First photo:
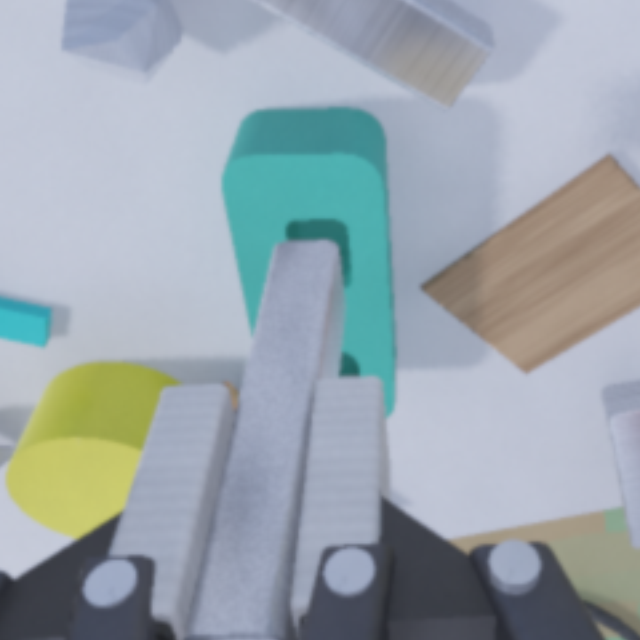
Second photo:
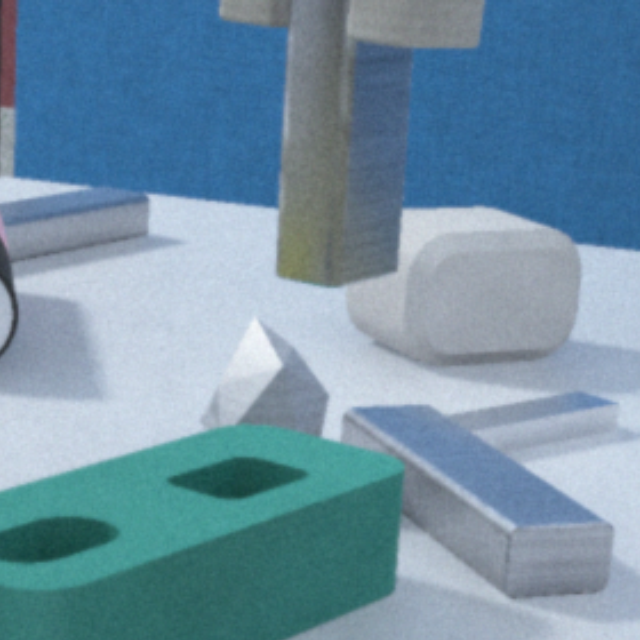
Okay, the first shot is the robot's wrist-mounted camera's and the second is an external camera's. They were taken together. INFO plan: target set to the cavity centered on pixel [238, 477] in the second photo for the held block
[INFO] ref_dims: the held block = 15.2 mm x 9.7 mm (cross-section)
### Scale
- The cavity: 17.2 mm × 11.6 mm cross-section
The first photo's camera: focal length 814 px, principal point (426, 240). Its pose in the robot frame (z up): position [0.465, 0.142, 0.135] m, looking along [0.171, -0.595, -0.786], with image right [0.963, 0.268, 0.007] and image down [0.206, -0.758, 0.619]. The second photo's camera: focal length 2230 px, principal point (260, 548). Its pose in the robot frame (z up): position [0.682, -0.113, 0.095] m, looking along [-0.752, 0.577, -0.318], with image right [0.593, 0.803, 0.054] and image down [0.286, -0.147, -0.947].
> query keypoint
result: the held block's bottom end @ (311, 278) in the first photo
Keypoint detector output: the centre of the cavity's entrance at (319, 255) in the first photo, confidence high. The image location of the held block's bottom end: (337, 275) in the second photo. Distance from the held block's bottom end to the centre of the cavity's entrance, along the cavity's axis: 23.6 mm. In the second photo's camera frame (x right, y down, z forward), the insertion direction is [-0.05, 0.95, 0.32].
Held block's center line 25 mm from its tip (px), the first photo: (290, 404)
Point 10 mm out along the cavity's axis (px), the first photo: (314, 291)
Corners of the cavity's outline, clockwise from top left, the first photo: (283, 219), (347, 218), (353, 289), (294, 290)
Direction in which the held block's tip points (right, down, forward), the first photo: [0.00, -0.62, 0.79]
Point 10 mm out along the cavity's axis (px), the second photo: (243, 398)
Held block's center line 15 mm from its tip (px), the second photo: (344, 153)
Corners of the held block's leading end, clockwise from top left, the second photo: (269, 277), (338, 261), (403, 273), (335, 290)
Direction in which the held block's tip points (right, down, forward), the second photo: [-0.05, 0.95, 0.31]
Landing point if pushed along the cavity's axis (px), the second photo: (324, 458)
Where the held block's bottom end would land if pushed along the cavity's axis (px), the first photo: (325, 190)

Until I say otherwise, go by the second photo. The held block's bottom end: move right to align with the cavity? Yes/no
No

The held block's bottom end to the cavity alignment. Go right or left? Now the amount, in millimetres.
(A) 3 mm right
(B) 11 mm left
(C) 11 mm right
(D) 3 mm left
B

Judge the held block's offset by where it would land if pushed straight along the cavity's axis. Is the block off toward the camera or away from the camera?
away from the camera

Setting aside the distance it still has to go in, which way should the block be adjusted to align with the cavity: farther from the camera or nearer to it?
Nearer

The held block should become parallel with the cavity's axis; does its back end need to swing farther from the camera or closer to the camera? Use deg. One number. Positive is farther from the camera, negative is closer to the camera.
-0.2
